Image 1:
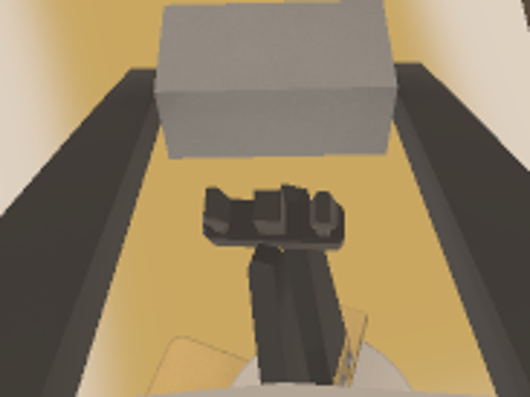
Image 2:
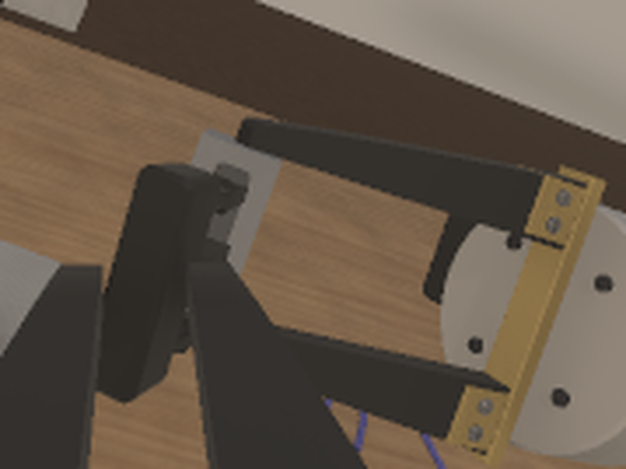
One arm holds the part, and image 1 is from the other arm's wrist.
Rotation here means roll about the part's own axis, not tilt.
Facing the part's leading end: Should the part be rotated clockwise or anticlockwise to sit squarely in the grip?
clockwise

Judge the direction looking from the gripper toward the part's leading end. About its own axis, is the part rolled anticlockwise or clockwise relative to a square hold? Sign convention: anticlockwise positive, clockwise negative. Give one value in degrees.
-19

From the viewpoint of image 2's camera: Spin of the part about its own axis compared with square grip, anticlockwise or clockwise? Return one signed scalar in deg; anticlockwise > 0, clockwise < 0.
-19

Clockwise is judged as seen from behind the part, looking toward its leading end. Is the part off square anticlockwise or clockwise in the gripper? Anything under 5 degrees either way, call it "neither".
clockwise
